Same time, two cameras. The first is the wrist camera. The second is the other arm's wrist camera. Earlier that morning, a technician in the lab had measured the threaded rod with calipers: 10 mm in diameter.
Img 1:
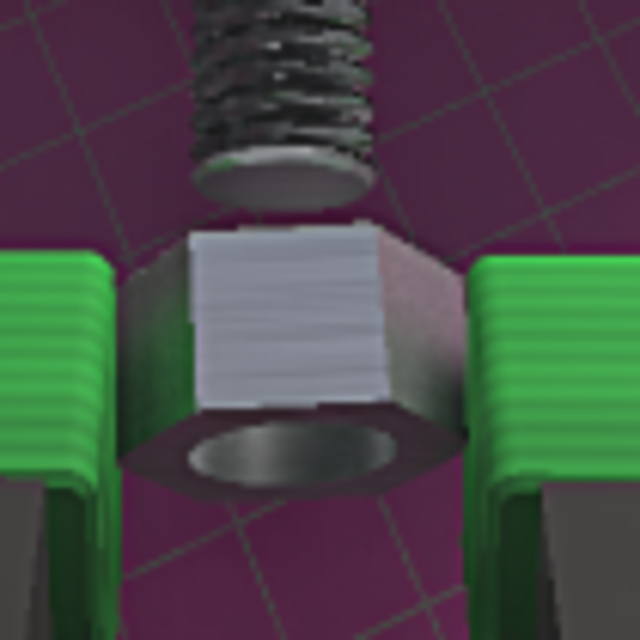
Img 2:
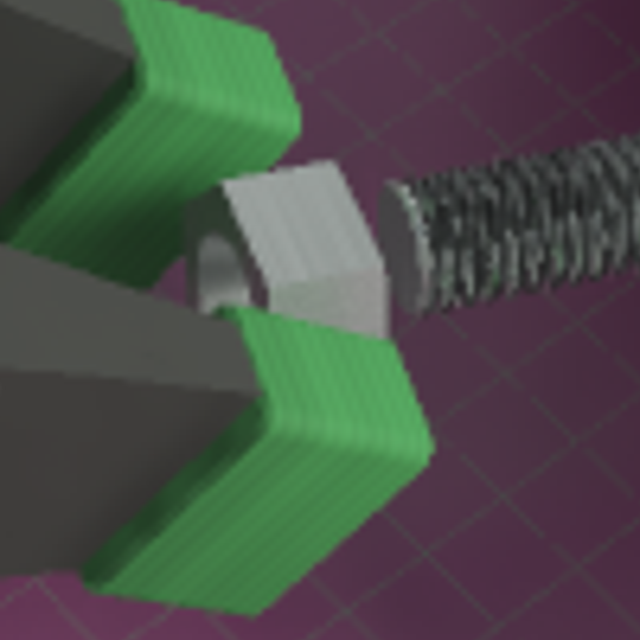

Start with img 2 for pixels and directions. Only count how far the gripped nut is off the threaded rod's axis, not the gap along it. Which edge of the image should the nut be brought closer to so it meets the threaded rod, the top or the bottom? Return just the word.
top
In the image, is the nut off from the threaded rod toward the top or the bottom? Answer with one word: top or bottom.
bottom
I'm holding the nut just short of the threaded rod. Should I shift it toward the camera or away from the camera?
I should shift it toward the camera.
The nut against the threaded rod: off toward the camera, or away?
away
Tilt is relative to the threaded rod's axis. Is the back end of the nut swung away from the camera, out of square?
No
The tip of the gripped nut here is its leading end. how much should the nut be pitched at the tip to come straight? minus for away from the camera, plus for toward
+5.7°
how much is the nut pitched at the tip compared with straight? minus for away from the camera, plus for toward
-5.7°
